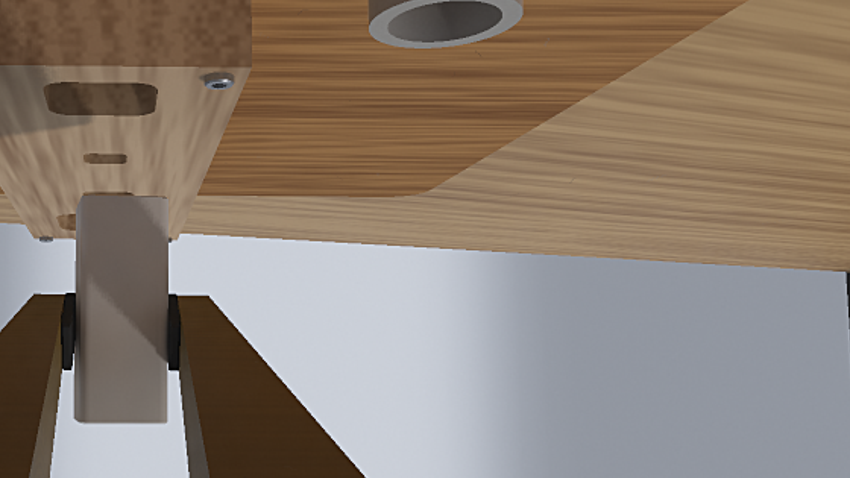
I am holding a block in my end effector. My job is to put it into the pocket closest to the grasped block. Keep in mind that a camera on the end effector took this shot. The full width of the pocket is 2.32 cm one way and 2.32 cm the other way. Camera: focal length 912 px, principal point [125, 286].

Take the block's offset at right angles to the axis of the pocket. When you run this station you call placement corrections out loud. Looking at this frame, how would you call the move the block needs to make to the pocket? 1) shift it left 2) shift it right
1
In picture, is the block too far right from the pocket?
Yes
